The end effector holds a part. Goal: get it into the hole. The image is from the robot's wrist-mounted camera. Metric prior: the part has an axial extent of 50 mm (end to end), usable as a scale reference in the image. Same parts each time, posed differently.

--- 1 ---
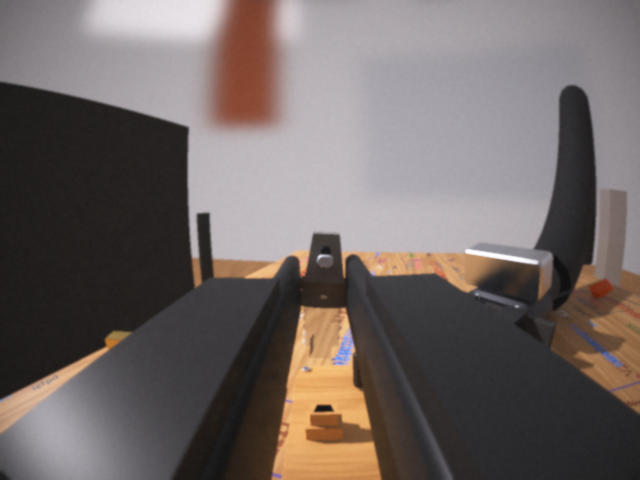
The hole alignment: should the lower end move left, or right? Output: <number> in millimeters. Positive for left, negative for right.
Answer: -1.0
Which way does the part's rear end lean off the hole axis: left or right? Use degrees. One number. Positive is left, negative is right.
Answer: -4
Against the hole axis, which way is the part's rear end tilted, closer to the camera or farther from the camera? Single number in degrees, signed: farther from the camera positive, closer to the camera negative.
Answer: 0
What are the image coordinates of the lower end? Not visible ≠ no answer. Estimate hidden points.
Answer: (320, 355)
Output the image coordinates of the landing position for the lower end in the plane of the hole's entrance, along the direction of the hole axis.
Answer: (321, 398)

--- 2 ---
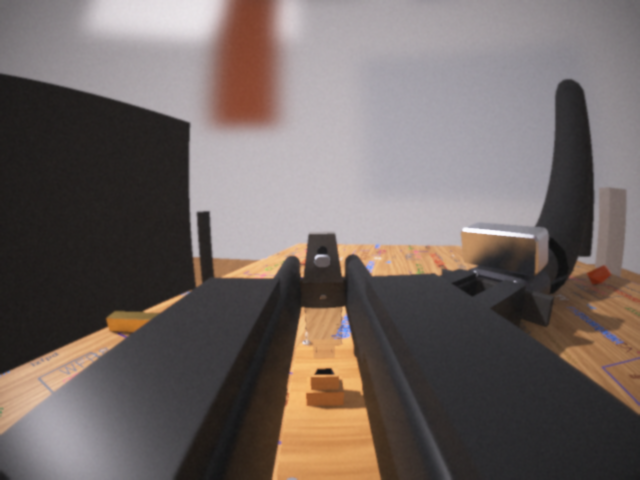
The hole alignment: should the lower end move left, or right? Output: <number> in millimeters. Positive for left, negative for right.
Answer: 0.0
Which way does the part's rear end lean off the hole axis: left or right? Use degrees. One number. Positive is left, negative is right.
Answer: 0
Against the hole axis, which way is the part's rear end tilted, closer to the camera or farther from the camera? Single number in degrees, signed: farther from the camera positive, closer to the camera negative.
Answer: 0
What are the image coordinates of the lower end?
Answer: (324, 355)
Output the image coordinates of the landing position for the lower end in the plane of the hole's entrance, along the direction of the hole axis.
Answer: (324, 371)

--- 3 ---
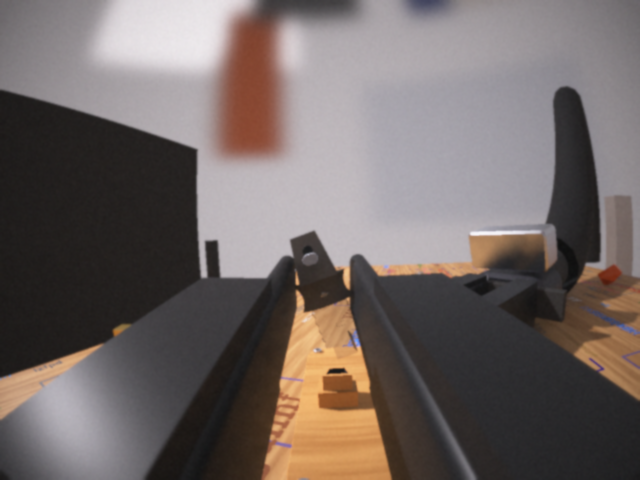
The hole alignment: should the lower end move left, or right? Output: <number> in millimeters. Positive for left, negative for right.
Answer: 4.4
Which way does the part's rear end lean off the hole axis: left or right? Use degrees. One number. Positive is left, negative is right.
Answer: 17
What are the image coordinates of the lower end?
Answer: (347, 353)
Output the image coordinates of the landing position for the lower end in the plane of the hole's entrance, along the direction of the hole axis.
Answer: (348, 369)
